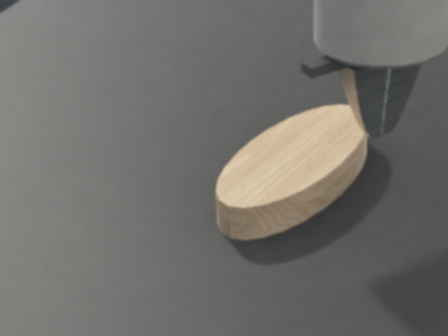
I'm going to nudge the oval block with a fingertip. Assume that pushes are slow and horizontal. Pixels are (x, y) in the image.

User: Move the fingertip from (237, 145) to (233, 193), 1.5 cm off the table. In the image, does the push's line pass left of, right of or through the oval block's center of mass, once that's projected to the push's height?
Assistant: Left of it

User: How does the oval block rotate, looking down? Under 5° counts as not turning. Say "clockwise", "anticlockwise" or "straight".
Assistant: anticlockwise
